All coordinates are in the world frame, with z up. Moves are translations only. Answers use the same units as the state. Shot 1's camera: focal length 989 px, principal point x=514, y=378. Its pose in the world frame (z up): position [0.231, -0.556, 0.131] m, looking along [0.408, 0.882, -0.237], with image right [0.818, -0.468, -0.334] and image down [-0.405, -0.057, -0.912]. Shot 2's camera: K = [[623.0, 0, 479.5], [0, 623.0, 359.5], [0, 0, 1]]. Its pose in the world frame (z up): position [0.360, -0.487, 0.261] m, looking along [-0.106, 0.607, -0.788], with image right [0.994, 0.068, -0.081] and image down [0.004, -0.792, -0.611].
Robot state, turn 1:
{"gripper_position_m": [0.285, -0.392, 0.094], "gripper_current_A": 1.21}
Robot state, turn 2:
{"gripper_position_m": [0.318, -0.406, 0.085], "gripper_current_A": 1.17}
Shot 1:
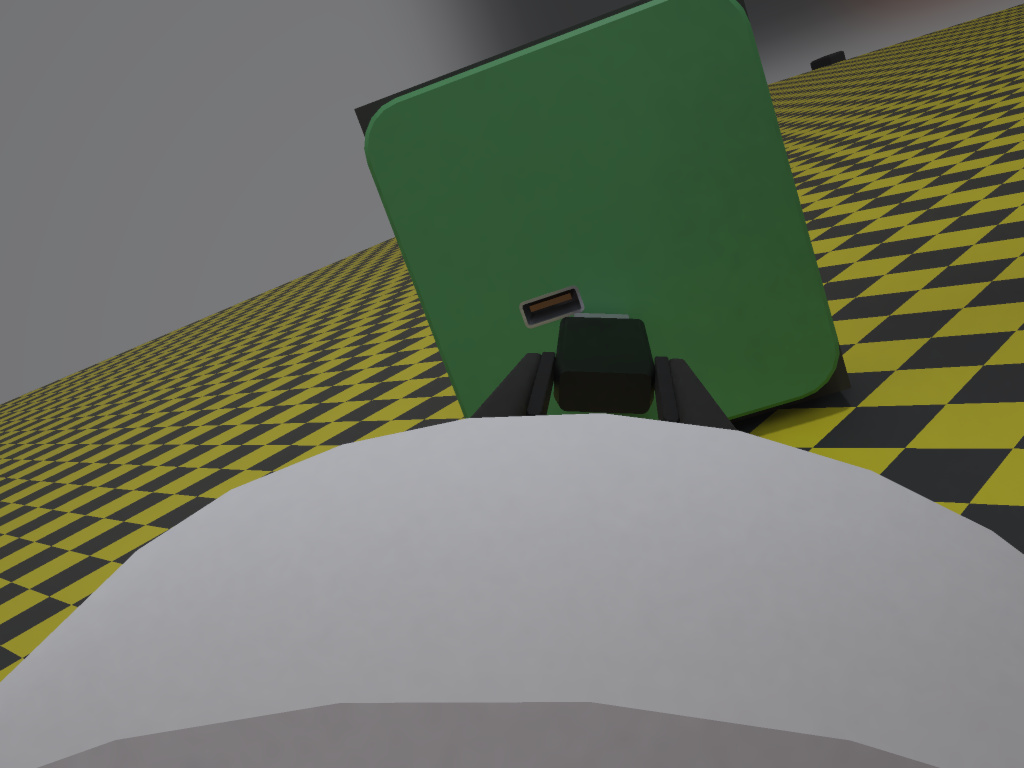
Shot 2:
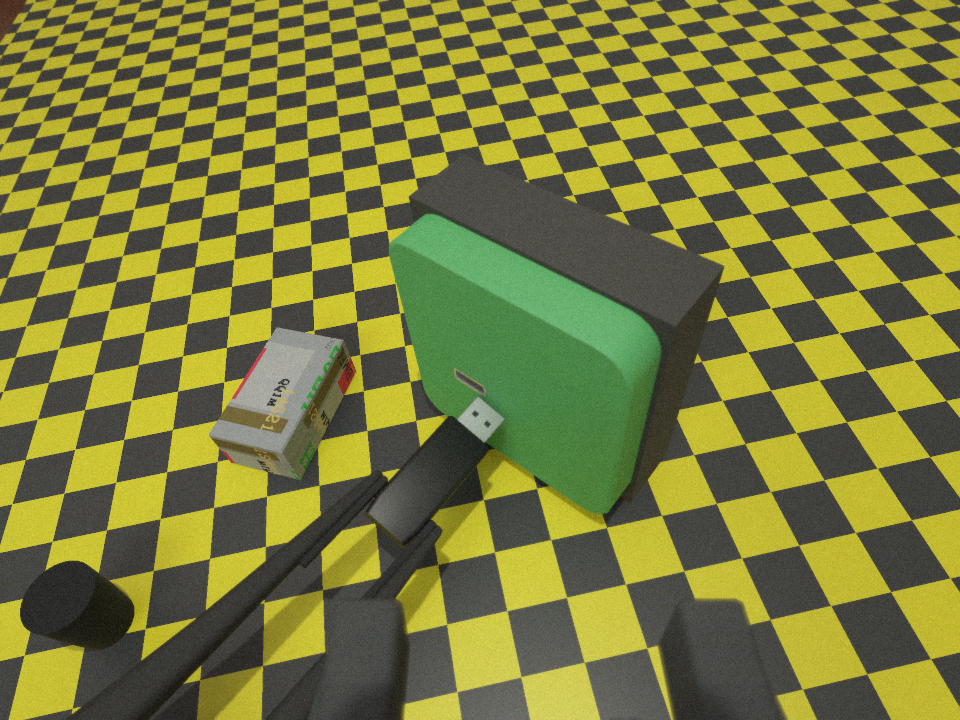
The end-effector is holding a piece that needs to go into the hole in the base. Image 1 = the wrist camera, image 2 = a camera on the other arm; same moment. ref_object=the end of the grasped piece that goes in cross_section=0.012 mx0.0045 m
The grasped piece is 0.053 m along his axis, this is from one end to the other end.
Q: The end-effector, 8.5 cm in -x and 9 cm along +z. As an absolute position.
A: [0.233, -0.406, 0.175]
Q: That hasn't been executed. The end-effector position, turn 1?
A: [0.285, -0.392, 0.094]
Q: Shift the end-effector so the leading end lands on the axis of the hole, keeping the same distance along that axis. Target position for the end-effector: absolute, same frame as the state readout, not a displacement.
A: [0.310, -0.401, 0.092]
